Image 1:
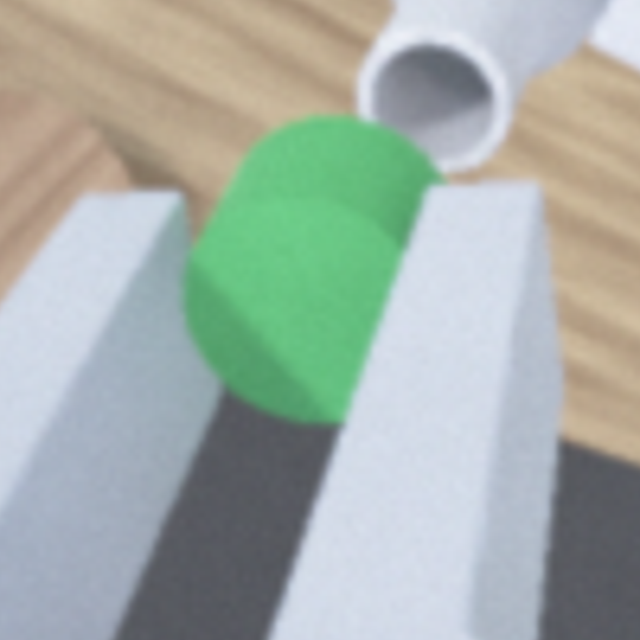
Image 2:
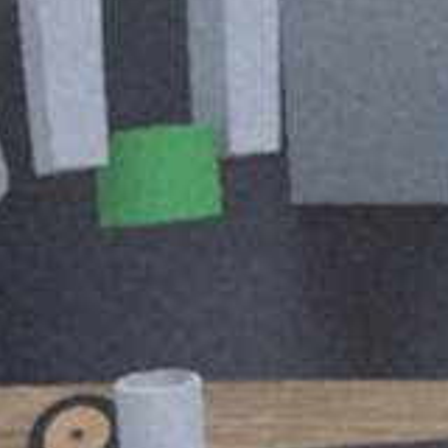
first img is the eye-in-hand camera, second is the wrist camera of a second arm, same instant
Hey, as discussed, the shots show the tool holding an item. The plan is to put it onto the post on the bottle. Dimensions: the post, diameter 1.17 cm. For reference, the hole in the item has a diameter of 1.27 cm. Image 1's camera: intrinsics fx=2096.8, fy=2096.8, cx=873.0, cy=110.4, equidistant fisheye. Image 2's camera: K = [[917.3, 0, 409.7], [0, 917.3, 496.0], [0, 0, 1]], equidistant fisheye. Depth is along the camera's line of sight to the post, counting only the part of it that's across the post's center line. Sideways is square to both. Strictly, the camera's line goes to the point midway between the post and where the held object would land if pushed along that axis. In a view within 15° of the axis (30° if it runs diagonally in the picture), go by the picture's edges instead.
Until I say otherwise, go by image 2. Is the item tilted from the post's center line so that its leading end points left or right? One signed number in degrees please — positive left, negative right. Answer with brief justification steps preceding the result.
Leading end at (160, 221)
10 mm back along its center line: (155, 145)
If it were straight, that would be at (158, 144)
The difference has a component of 2.7 px left
At about 7.73 px/mm, that's 2.7 / 7.73 = 0.3 mm
Its back end leans asin(0.3 / 10) = 2° that way, so its leading end points right
Answer: -2
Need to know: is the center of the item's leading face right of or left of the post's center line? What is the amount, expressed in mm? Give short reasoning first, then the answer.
Leading end at (160, 221), post at (157, 379)
Gap along the axis ≈ 21.2 mm
Pushed straight on, it lands at (169, 379)
Its miss has a component of 11.8 px right
Scale that way ≈ 7.39 px/mm
Offset = 11.8 / 7.39 = 1.6 mm
Answer: right, 1.6 mm
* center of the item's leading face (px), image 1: (344, 222)
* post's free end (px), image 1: (432, 102)
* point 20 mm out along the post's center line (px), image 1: (371, 224)
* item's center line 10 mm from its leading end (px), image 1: (311, 299)
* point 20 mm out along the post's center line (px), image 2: (149, 231)
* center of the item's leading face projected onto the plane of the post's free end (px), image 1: (412, 94)
